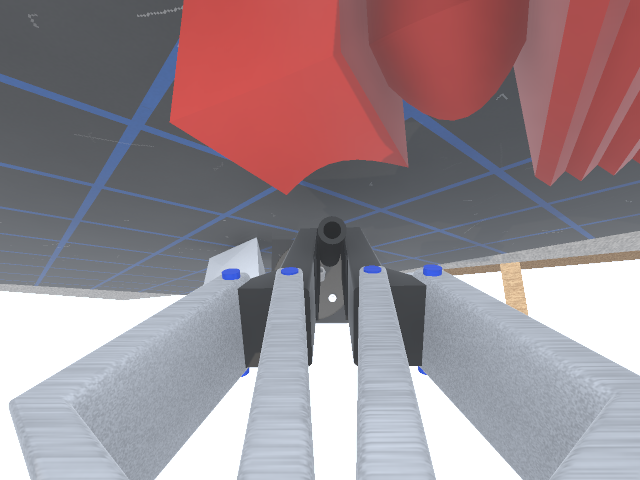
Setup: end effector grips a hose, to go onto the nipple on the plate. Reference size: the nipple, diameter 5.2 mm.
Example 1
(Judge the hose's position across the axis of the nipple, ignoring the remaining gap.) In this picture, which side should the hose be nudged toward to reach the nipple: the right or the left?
It should be nudged toward the left.

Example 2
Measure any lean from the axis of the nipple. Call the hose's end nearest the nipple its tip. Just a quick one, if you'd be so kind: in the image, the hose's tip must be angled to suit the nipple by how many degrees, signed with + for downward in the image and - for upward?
+3°

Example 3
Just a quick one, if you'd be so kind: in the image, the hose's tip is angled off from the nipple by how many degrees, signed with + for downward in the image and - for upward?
-3°

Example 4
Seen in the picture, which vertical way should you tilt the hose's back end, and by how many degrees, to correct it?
Up, 3°
